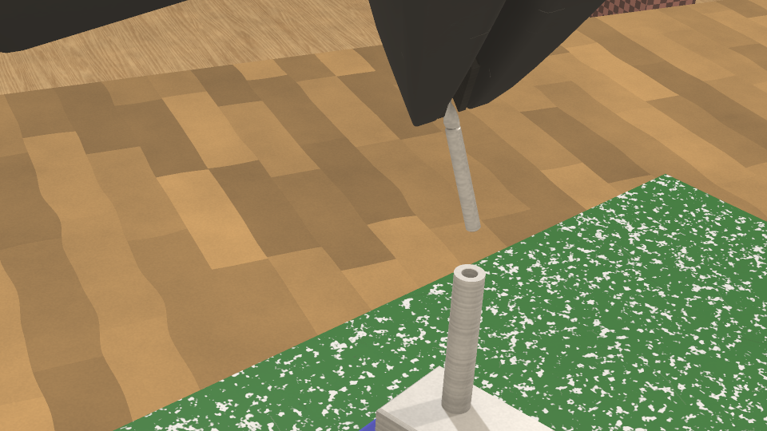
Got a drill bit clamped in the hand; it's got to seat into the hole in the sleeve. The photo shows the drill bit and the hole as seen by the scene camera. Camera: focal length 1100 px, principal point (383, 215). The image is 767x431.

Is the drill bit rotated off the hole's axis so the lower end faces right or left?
right
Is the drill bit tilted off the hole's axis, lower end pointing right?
yes
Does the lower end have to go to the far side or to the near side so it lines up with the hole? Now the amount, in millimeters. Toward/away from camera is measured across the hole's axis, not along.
near side, 0.1 mm
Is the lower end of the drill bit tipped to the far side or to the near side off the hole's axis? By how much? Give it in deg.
far side, 3.3 deg
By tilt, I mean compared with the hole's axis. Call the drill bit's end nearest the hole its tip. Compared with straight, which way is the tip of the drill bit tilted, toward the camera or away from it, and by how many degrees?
Away from the camera, 3.3°
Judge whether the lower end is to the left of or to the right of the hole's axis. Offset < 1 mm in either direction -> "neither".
neither
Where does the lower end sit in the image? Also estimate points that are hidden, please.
(473, 228)
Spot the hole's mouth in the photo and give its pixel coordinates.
(469, 272)
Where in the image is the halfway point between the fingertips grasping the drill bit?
(438, 81)
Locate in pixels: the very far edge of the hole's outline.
(470, 268)
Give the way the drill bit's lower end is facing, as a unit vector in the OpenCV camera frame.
[0.21, 0.83, 0.52]
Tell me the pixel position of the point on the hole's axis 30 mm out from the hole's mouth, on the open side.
(481, 160)
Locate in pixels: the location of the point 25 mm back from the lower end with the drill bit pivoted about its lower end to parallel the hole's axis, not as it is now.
(483, 131)
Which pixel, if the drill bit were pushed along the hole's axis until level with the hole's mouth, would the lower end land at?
(468, 272)
